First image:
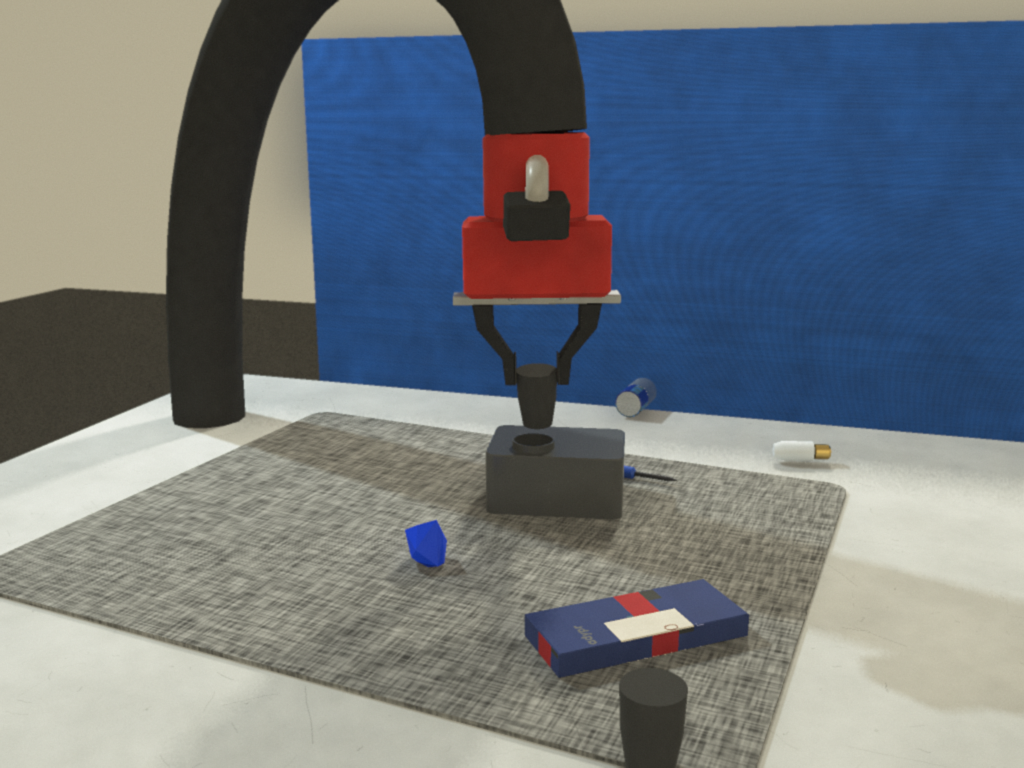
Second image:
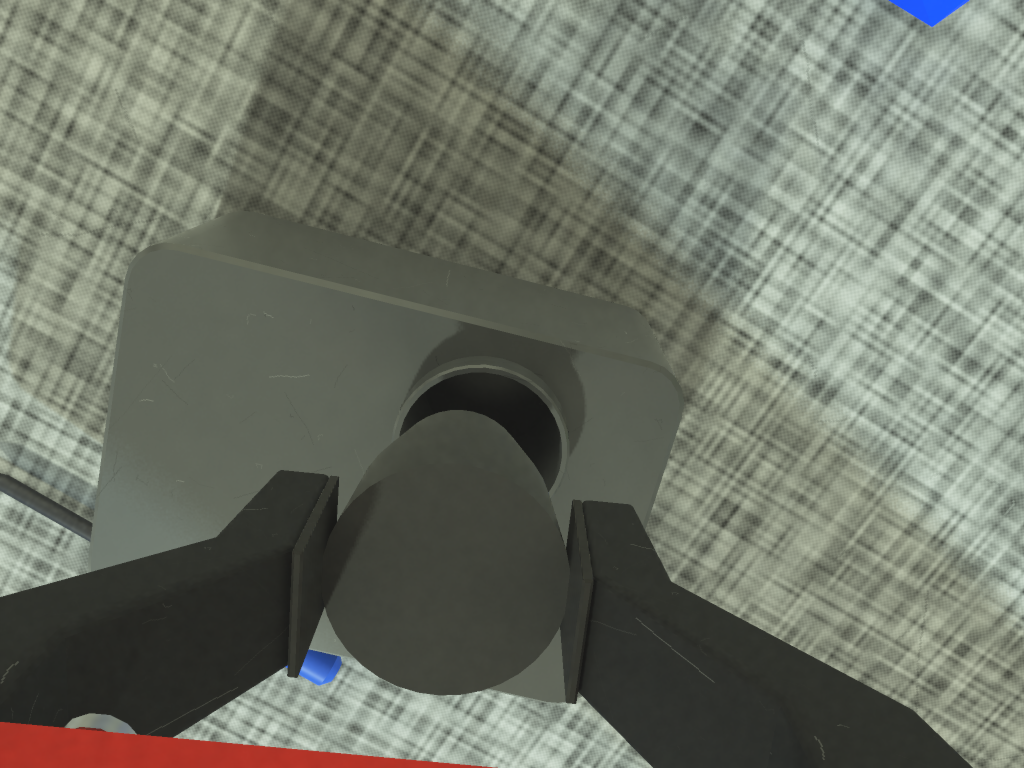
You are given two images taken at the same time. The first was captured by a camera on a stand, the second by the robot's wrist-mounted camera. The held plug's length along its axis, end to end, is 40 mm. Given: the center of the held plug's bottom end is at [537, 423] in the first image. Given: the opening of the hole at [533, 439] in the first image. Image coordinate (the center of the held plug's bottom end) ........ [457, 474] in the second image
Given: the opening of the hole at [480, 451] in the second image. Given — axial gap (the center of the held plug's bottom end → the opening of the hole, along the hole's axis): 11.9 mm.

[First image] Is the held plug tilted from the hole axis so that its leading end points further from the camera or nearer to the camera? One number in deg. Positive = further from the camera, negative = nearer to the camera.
5
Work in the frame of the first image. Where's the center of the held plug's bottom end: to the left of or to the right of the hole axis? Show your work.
Leading end at [537, 423], hole at [533, 439]
Gap along the axis ≈ 11.9 mm
Pushed straight in, it lands at [537, 439]
Its miss has a component of 4.2 px to the right
Scale that way ≈ 1.41 px/mm
Offset = 4.2 / 1.41 = 3.0 mm
So: right
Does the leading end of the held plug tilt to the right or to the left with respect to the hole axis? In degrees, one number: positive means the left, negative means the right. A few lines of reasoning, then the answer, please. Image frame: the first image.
Leading end at [537, 423]
30 mm back along its center line: [536, 383]
If it were straight, that would be at [537, 382]
The difference has a component of 1.1 px to the left
At about 1.43 px/mm, that's 1.1 / 1.43 = 0.8 mm
Its rear end leans asin(0.8 / 30) = 2° that way, so its leading end points to the right
So: -2
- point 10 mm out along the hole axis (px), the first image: [533, 426]
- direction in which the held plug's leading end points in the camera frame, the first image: [0.03, 0.94, 0.35]
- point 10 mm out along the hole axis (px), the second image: [477, 474]
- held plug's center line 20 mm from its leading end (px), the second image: [452, 520]
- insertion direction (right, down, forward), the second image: [0.02, -0.30, 0.95]
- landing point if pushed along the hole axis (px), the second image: [463, 447]
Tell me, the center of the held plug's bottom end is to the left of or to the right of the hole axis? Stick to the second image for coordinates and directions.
left
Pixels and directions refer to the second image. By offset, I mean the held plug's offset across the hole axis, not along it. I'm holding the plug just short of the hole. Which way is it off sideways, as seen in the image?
Left.
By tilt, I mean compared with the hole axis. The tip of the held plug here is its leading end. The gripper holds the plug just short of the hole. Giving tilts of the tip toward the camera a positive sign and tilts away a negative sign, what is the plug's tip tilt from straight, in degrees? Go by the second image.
-5°
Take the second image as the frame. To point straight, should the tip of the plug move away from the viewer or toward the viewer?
toward
